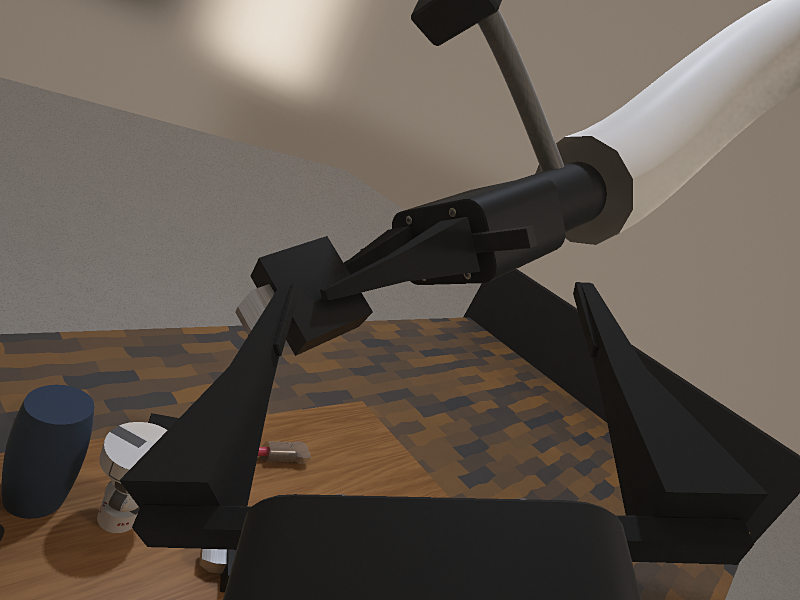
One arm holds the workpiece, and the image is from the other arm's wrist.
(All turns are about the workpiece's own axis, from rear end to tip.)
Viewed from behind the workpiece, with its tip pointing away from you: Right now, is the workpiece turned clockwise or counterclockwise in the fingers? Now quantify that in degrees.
28° clockwise
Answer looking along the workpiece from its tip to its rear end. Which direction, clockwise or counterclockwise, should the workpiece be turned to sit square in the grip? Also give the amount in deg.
28° clockwise
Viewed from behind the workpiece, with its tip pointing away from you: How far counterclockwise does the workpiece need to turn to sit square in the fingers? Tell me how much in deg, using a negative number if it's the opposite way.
28
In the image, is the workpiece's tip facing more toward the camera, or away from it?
toward
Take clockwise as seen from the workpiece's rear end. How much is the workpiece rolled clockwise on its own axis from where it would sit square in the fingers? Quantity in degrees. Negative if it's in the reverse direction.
28
